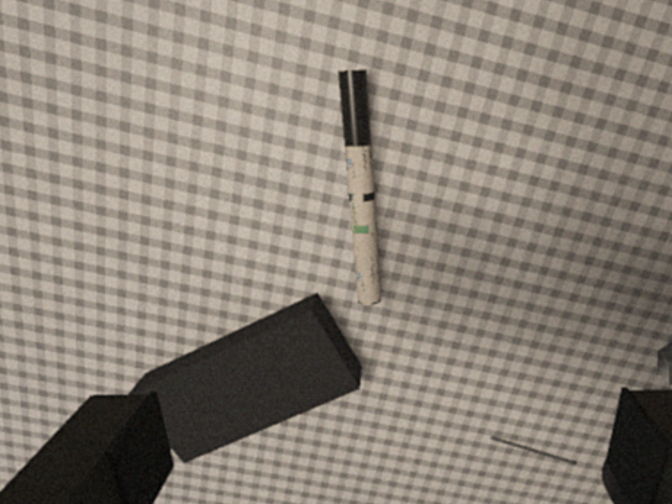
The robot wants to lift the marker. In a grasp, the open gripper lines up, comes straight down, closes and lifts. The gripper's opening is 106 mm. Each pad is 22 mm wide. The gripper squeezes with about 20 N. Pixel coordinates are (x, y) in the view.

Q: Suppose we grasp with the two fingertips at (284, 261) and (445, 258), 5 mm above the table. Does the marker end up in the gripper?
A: Yes.
